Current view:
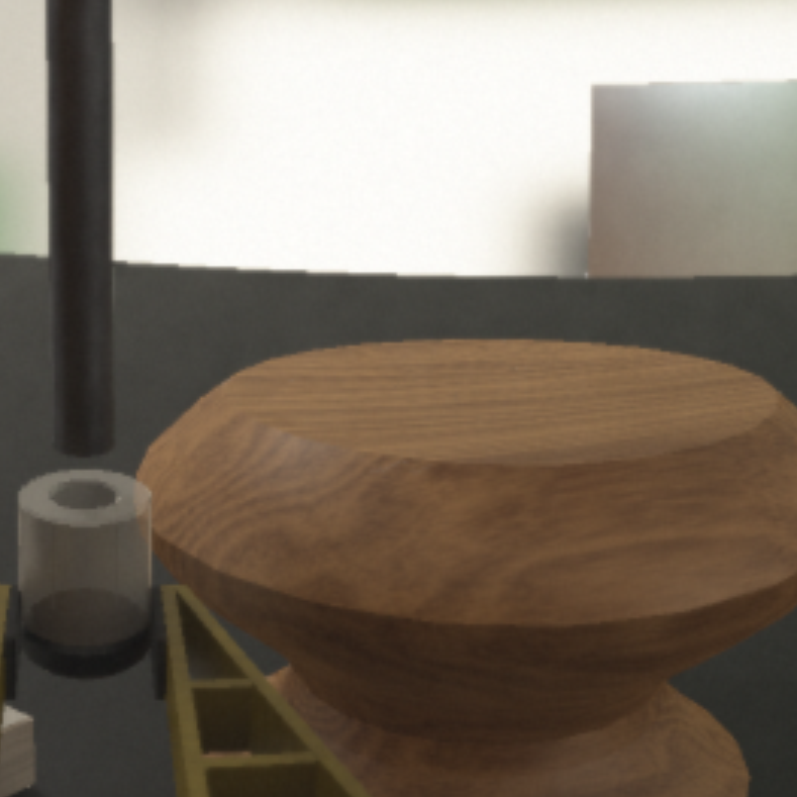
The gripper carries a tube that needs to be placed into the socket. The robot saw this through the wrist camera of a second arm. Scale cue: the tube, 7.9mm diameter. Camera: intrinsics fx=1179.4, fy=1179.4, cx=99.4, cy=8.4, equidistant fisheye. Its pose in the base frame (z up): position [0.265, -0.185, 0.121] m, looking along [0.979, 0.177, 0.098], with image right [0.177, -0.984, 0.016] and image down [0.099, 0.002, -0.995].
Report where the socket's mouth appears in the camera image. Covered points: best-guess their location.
(84, 494)
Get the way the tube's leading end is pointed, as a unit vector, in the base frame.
[0.13, 0.00, -0.99]
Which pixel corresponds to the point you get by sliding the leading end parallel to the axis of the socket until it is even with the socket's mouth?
(83, 486)
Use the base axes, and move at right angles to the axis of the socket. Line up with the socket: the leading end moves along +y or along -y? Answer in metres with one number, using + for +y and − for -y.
-0.0005
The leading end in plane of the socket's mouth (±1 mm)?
no
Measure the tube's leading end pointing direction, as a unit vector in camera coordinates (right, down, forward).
[0.01, 1.00, 0.03]
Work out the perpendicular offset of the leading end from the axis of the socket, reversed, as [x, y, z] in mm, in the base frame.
[-2.2, -0.5, -0.3]
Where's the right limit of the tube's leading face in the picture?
(115, 444)
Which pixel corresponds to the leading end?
(83, 444)
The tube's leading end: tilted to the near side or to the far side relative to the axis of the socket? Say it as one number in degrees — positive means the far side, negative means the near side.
+1.0
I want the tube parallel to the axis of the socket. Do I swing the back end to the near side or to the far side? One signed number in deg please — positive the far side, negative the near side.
+1.0
